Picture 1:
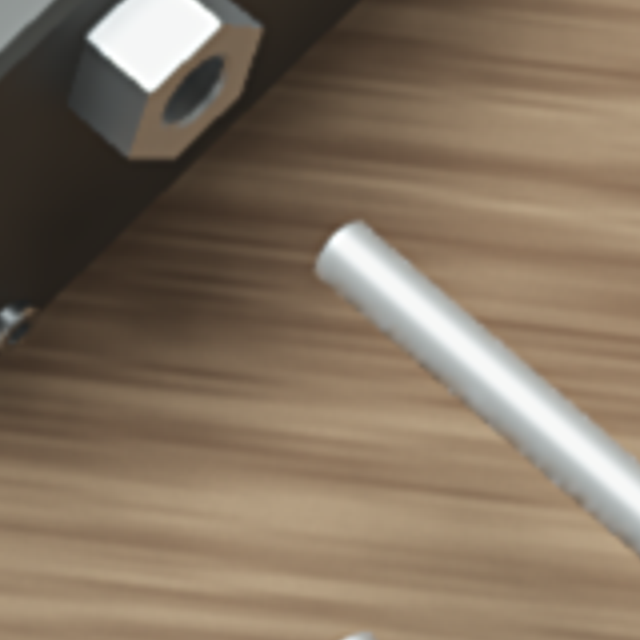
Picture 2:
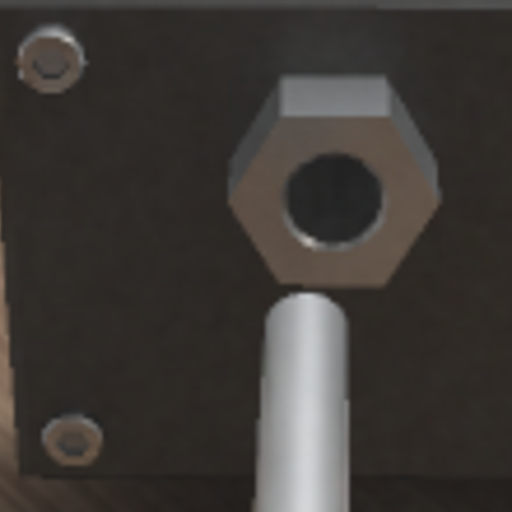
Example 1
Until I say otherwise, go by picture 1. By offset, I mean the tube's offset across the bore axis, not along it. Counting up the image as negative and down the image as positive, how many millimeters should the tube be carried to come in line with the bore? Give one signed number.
-2.4 mm
